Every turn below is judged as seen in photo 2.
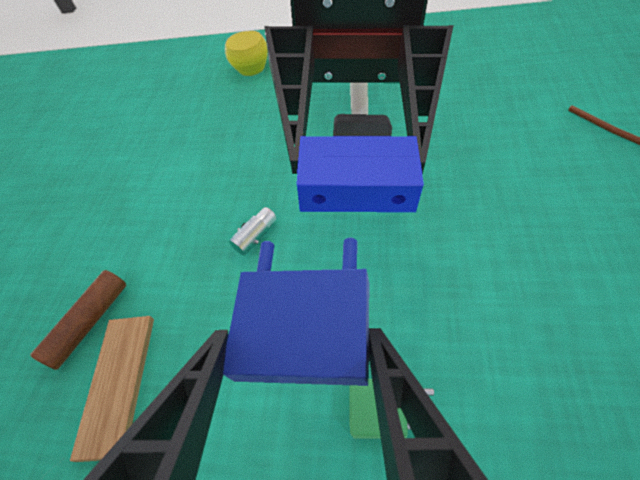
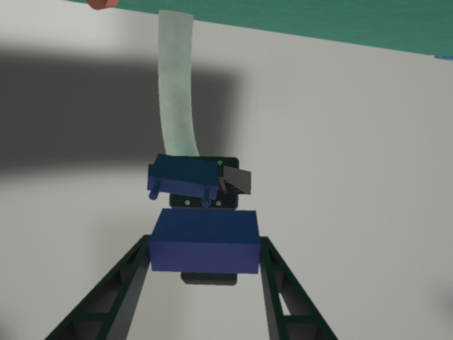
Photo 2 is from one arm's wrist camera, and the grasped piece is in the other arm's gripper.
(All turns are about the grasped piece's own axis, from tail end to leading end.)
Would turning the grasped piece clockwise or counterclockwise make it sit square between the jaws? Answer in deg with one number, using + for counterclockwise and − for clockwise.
10
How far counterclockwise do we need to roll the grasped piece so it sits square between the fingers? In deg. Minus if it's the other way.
10
